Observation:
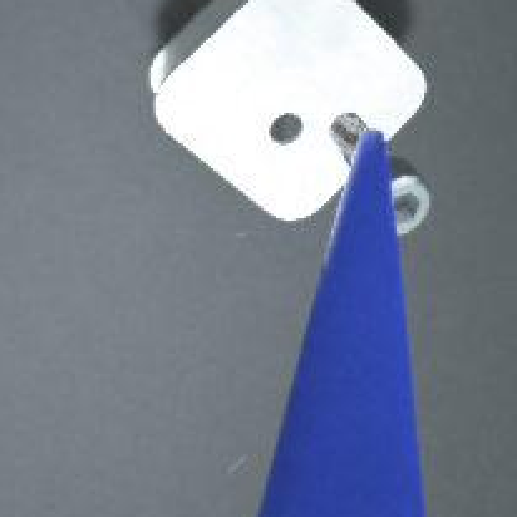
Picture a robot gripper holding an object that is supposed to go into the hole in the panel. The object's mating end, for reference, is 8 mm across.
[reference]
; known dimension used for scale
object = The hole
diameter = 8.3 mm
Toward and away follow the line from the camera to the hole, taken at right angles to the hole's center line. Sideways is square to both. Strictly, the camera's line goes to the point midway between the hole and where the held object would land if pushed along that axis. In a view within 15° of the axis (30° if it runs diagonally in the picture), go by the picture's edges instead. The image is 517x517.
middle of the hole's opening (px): (286, 129)
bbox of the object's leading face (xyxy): [328, 111, 361, 143]
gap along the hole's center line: 17.1 mm
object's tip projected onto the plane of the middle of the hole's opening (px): (323, 92)

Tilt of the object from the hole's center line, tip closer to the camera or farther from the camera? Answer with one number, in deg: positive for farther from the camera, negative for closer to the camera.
-4

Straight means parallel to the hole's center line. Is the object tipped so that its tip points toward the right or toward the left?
Its tip points toward the left.

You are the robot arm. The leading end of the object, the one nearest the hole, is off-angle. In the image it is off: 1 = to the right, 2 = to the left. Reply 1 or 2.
2

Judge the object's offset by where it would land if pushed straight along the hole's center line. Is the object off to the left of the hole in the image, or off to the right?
It's off to the right.

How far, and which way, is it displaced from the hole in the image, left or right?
11.4 mm right

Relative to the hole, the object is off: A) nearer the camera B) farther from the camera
A
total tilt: 5°
